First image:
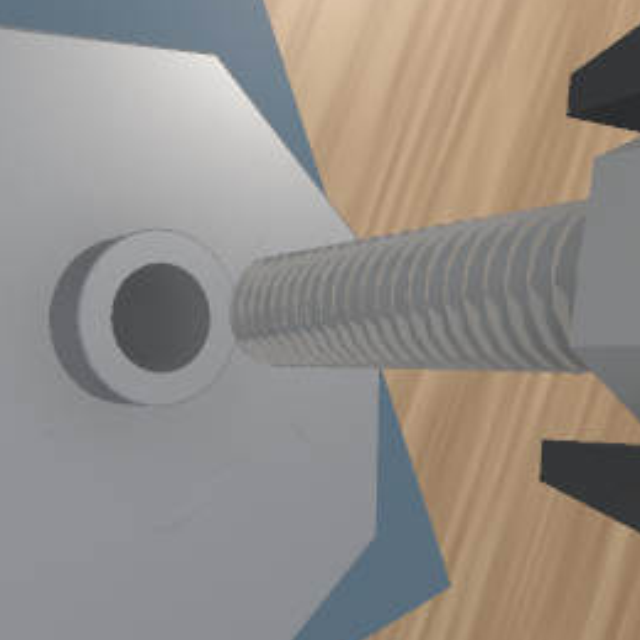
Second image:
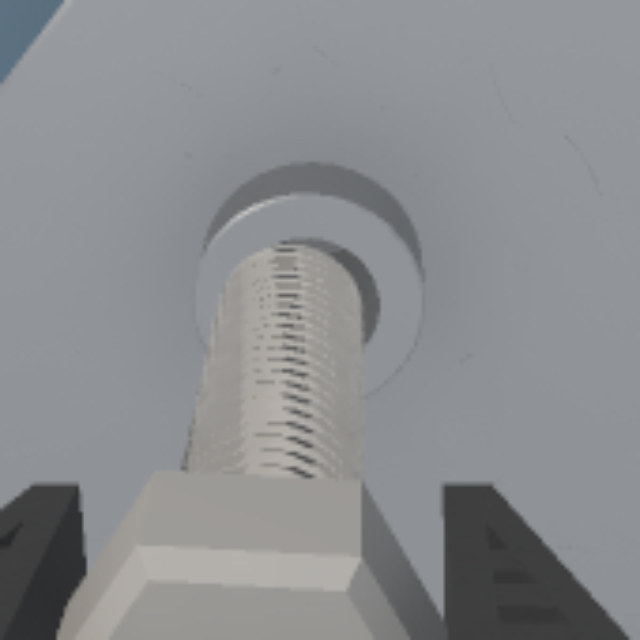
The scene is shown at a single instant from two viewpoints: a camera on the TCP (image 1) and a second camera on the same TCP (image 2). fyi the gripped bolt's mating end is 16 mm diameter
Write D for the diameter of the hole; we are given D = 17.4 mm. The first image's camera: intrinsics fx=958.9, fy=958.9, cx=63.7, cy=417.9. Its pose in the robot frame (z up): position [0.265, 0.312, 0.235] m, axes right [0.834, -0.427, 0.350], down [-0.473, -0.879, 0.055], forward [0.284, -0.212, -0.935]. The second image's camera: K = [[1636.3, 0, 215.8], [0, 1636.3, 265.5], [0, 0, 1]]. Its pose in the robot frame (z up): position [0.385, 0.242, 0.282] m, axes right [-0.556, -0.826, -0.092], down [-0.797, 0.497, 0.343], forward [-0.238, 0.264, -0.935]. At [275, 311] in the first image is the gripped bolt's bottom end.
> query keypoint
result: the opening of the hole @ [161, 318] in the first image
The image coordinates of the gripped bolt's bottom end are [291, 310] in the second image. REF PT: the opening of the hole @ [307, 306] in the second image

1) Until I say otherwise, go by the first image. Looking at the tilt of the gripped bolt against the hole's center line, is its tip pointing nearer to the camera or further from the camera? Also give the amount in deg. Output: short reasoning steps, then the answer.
Tip at [275, 311]
50 mm back along its center line: [574, 288]
If it were straight, that would be at [577, 284]
The difference has a component of 3.2 px nearer to the camera
At about 8.2 px/mm, that's 3.2 / 8.2 = 0.4 mm
Its tail end leans asin(0.4 / 50) = 0° that way
So: 0°
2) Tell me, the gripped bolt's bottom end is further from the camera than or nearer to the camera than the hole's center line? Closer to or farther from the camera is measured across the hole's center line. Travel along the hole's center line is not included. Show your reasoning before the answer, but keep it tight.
The first image: tip at [275, 311], hole at [161, 318]
The second image: tip at [291, 310], hole at [307, 306]
Let g be the gap along the axis, d the offset away from the first image's camera, and s the offset downward in the first image
s ≈ 0.6 mm
In the first image it looks 15.9 mm out along the axis: 0.44 g + 0.9 d = 15.9
In the second image it looks 0.6 mm out along the axis: 0.37 g - 0.89 d - 0.27 s = 0.6
Solving: g = 20.5 mm, d = 7.7 mm
So: further
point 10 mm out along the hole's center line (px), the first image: [191, 315]
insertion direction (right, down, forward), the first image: [-0.35, -0.06, 0.94]
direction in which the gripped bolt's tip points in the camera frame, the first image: [-0.34, -0.06, 0.94]
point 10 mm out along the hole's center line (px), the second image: [304, 337]
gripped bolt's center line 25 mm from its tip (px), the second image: [279, 410]
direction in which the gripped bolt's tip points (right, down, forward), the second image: [0.09, -0.35, 0.93]
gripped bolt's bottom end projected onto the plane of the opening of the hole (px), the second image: [299, 246]
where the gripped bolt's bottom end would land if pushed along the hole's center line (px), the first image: [204, 317]
